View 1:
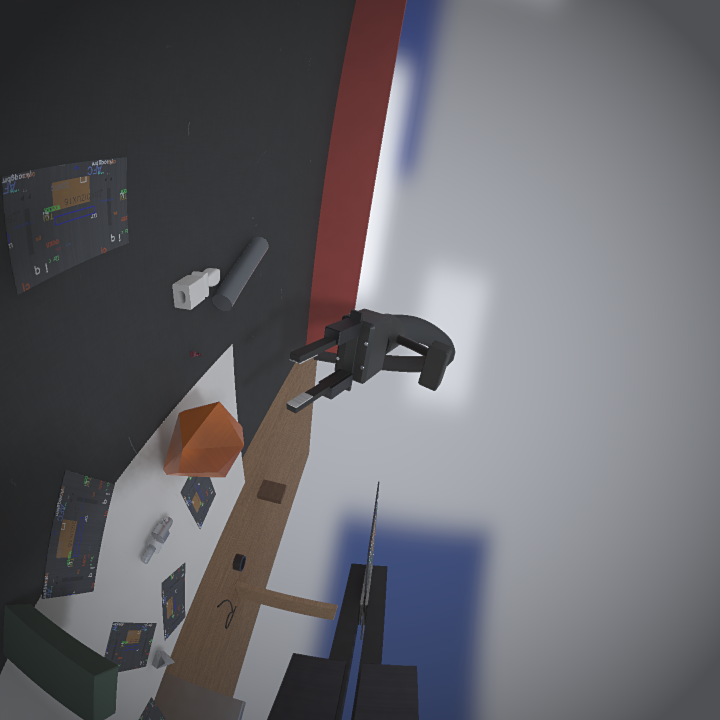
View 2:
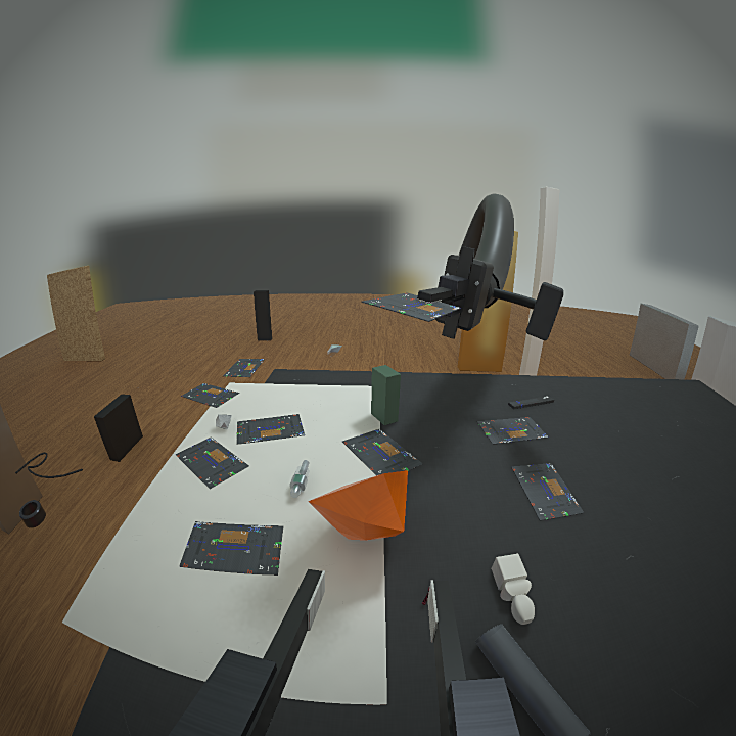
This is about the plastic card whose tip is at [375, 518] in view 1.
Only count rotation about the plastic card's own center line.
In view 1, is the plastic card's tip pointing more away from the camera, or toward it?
Away
